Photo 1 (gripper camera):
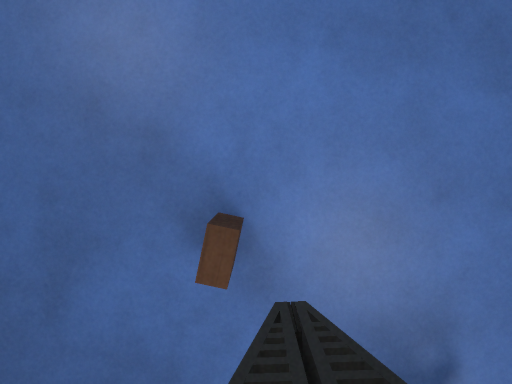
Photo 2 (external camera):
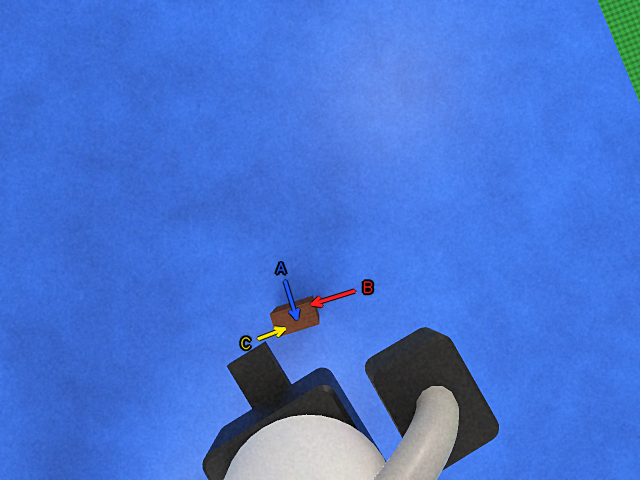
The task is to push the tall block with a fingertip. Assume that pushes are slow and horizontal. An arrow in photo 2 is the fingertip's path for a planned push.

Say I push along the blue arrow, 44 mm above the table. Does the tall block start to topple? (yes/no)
yes
